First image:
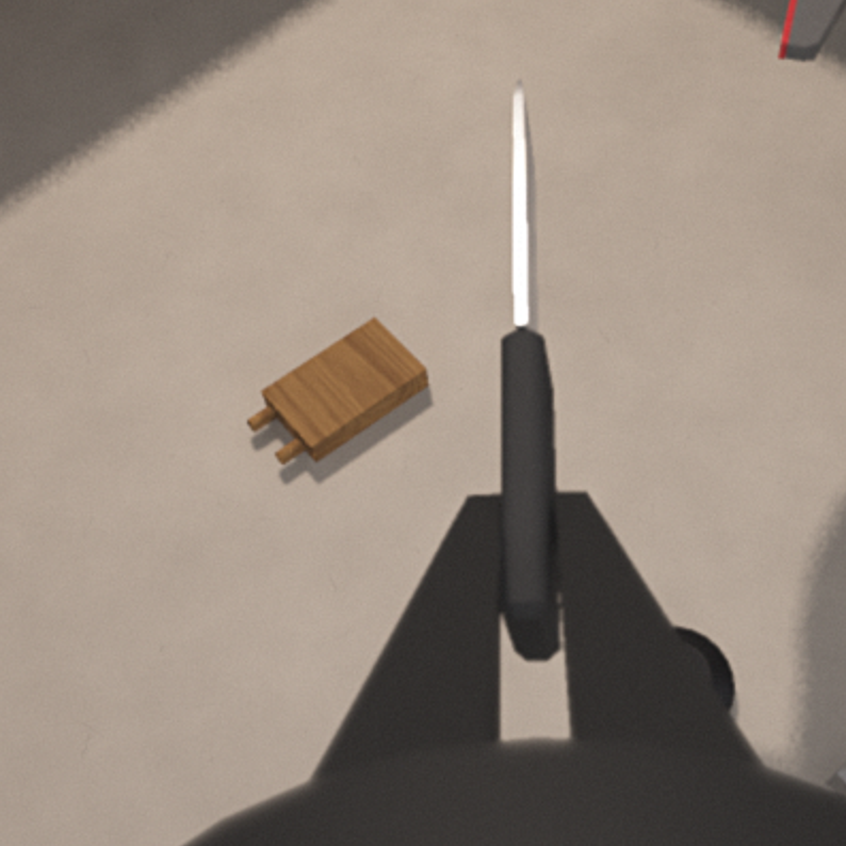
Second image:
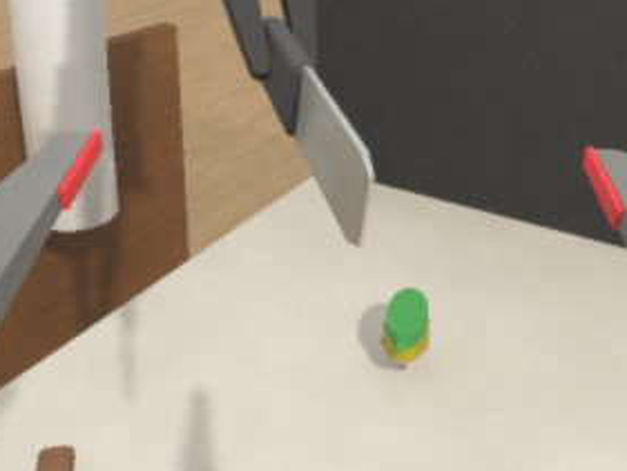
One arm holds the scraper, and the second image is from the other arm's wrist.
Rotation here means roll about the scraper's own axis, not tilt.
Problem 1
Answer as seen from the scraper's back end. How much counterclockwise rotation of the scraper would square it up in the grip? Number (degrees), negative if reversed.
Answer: -6.0
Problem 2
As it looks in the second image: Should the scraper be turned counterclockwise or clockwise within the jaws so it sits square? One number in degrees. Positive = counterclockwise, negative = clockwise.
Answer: 6.0
